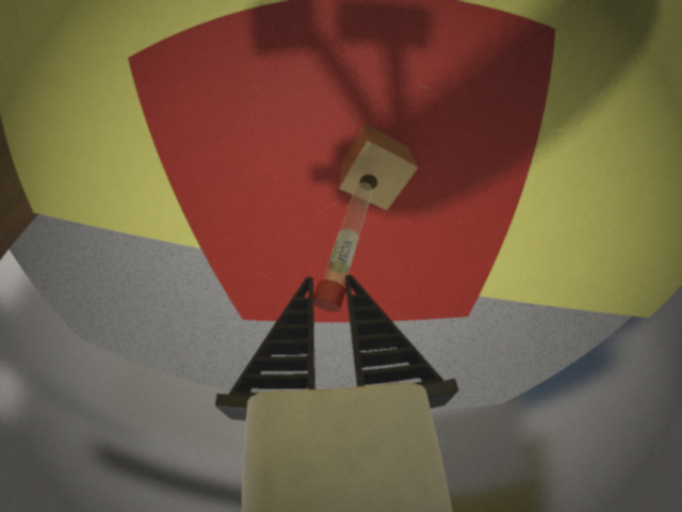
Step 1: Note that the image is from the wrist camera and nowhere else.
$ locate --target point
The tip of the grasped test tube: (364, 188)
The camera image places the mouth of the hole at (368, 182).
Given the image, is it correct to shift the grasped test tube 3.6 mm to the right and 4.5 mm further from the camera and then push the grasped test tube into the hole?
Not yet. Swing the grasped test tube's back end 14.3 deg to the right and 8.8 deg nearer to the camera, pivoting on its leading end. Then make that move, and push it straight in.
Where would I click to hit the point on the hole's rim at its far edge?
(369, 190)
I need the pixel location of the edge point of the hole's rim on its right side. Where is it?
(377, 181)
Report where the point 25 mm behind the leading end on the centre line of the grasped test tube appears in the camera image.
(356, 212)
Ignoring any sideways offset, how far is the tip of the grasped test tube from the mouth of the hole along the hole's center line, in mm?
16.5 mm
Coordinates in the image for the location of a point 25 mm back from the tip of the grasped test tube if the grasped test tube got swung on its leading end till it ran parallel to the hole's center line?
(365, 208)
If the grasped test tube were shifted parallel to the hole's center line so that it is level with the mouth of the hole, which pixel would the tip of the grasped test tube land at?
(363, 177)
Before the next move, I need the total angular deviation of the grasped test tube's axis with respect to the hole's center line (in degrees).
16.8 deg
